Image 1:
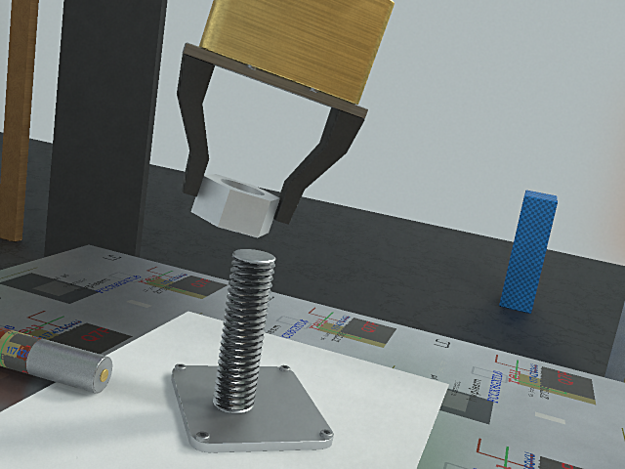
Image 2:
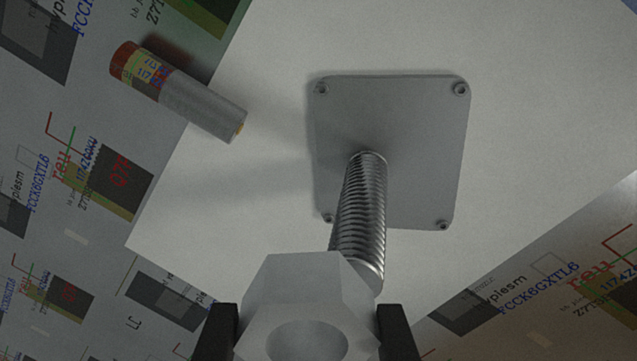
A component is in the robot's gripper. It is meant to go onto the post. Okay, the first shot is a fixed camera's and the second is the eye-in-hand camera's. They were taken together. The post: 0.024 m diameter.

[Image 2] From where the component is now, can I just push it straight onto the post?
Not yet. Tilt the component's back end 11° left, pivoting on its leading end. Move the component 1.48 cm right and 0.55 cm away from the camera. Then guide it straight on.
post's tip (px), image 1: x=254, y=254
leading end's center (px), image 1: x=230, y=222
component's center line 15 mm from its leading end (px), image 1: x=239, y=196
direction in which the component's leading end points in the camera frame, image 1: [-0.33, 0.93, 0.17]
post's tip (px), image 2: x=351, y=283
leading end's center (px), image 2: x=307, y=294
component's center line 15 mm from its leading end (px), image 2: x=306, y=331
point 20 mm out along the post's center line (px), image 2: x=345, y=327
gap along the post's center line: 1.47 cm
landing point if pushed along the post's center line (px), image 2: x=315, y=264
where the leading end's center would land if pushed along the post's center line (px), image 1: x=226, y=248
